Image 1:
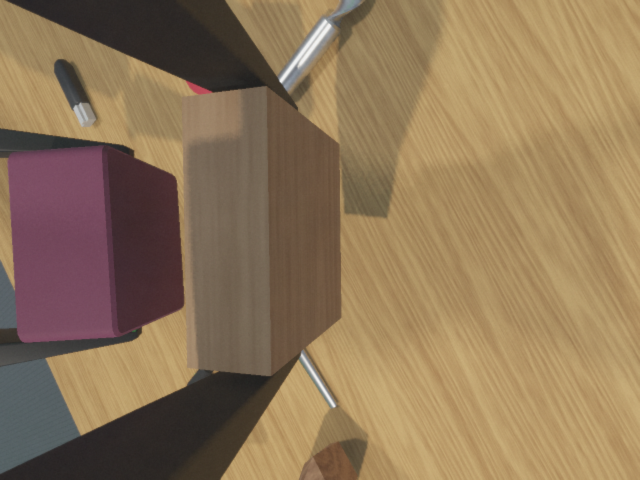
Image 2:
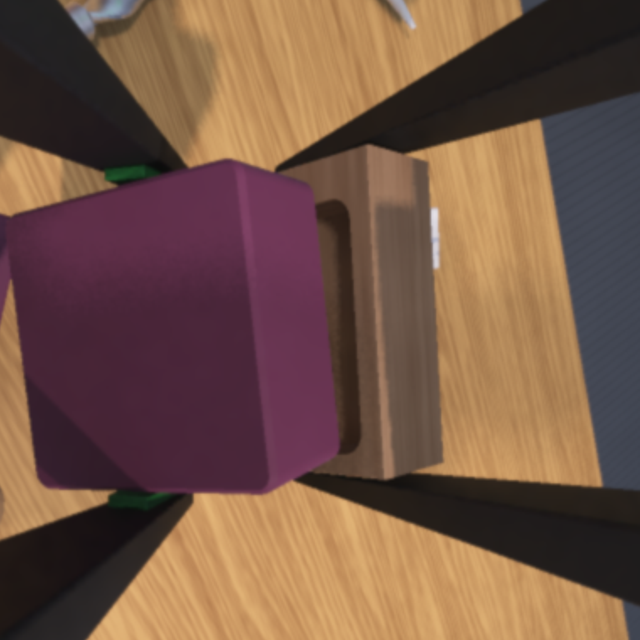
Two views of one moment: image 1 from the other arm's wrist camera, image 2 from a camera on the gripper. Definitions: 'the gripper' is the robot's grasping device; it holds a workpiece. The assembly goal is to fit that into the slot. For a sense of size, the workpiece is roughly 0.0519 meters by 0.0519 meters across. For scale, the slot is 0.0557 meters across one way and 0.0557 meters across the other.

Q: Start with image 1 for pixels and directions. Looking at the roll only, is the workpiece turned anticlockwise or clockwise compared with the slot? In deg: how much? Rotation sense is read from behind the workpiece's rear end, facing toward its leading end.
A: Anticlockwise, 1.3 deg
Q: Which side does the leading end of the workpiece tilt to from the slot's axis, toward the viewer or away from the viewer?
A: Away
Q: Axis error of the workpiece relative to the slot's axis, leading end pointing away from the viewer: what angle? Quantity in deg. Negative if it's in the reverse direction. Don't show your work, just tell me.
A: +15.7
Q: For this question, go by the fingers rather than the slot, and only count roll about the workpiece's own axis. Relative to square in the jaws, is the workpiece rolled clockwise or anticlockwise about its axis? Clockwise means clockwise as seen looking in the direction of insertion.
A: Anticlockwise
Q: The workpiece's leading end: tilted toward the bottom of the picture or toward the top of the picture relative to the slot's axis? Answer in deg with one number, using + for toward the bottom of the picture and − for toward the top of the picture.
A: -3.4
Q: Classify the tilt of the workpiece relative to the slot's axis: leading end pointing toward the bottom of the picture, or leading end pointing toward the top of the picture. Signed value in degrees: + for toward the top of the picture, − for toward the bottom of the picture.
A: +3.4
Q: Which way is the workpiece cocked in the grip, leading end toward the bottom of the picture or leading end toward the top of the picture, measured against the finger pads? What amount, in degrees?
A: Up, 3.4 deg
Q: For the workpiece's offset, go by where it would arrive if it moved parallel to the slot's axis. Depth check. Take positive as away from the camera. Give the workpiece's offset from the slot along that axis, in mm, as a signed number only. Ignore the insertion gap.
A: -11.7
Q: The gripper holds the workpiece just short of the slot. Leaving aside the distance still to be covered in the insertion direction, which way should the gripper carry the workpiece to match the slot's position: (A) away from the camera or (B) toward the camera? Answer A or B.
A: A
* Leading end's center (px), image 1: (153, 241)
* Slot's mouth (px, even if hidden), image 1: (244, 239)
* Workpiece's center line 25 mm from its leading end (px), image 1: (77, 246)
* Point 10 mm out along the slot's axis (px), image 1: (218, 239)
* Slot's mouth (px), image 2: (261, 333)
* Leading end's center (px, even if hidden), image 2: (210, 333)
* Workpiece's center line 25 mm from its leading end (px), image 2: (132, 341)
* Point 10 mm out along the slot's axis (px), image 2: (231, 334)
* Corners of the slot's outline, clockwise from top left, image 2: (181, 237), (348, 194), (362, 456), (193, 442)
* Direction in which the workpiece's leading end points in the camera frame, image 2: [0.50, -0.10, 0.86]
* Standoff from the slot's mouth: 27.1 mm
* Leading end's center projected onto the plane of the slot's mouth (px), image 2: (298, 331)
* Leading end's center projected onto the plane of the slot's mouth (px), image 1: (226, 240)
